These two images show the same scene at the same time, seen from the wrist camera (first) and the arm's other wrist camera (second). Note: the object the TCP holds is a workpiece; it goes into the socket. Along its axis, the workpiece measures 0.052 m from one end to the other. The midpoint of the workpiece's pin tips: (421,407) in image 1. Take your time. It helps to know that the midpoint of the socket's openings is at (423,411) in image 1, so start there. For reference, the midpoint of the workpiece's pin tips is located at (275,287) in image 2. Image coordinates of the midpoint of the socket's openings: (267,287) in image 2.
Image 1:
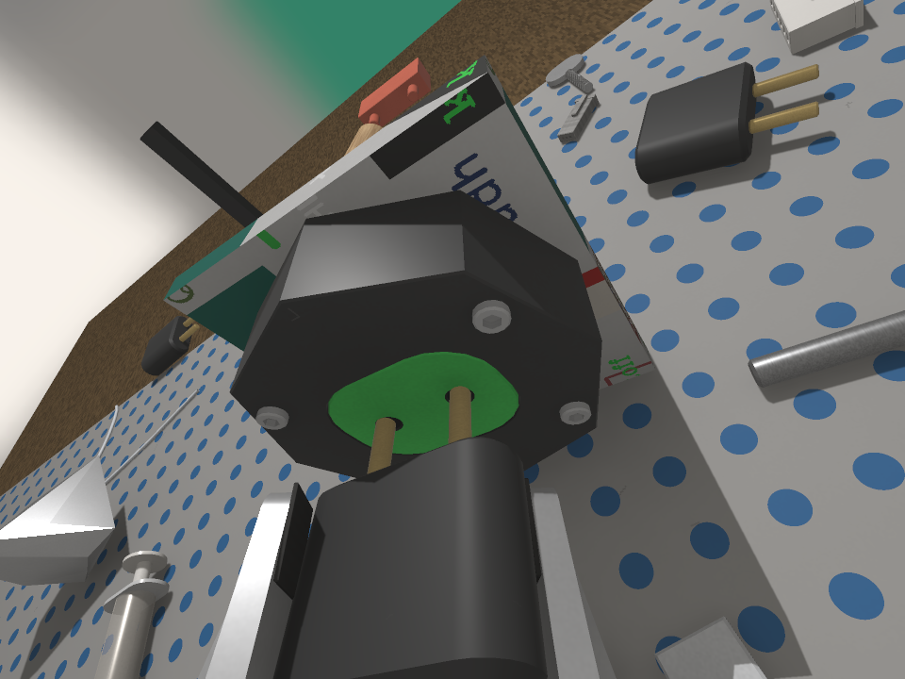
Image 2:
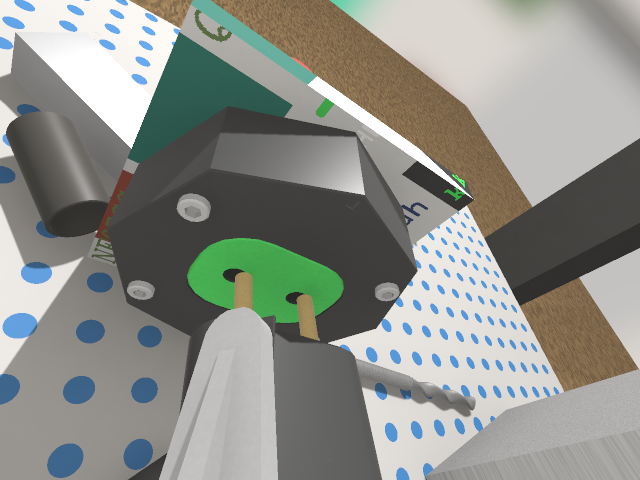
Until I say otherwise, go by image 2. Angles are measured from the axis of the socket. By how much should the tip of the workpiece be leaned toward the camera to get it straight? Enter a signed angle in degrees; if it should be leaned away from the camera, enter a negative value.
5.4°
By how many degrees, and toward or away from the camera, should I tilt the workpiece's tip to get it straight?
5.4 degrees, toward the camera.
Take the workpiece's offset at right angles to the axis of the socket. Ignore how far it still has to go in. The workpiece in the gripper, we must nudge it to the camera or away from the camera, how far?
Away from the camera, 1 mm.
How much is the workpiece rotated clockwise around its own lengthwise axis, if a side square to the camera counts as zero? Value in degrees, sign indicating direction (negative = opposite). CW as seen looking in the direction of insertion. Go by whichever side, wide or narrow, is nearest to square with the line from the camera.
35.1
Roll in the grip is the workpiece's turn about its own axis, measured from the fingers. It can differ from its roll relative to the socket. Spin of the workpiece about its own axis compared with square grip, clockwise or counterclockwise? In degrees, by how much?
counterclockwise, 31.7°
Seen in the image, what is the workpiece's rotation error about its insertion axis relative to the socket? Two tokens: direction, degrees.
clockwise 1.8
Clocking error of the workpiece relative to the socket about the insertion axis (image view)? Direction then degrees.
CW 1.8 deg
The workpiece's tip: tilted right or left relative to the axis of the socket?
left
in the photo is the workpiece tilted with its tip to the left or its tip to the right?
left
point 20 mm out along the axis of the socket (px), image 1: (420,500)
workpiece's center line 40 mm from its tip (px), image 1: (405,611)
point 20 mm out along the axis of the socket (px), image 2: (260,358)
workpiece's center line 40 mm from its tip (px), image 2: (285,452)
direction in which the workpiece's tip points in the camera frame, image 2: [-0.13, -0.69, 0.71]
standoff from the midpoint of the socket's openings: 1 mm
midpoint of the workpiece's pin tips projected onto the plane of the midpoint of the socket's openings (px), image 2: (275,285)
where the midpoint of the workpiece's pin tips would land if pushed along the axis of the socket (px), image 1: (422,404)
